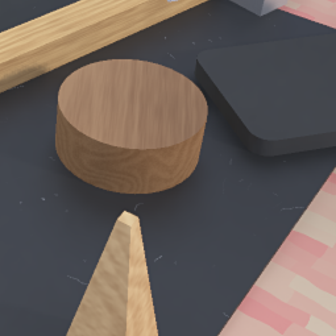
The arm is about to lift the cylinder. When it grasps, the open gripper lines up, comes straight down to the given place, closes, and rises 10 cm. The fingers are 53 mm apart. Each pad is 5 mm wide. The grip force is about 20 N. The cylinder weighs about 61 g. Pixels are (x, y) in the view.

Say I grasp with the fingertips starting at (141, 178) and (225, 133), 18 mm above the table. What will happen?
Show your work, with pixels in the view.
Way in: clear.
The fingers overlap it by 9 mm from their tips.
They only catch its edge, so the first finger pushes it aside.
Answer: A finger catches its edge, and pushes it aside.
